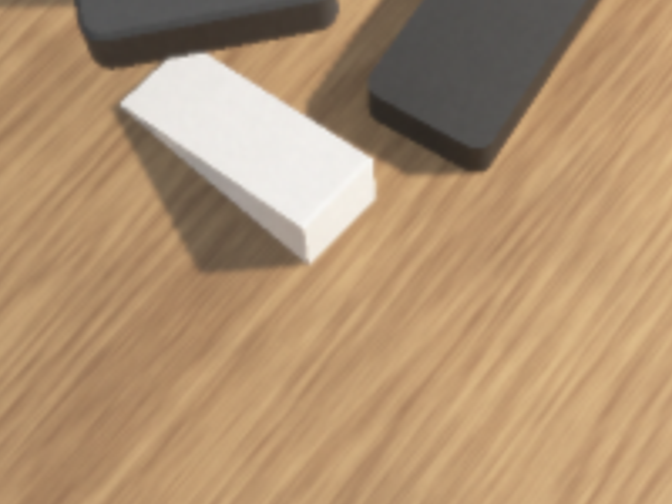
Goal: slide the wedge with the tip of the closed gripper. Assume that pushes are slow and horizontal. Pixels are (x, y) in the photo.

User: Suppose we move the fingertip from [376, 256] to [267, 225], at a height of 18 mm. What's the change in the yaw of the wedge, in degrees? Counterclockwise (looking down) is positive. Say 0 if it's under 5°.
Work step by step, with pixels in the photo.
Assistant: In the photo, it goes mostly left.
The center of mass is at [269, 160]. Projected to the push's height, it's at [268, 149].
The push's line passes below the center of mass.
Pushing left, below the center of mass, turns it clockwise.
Answer: -26
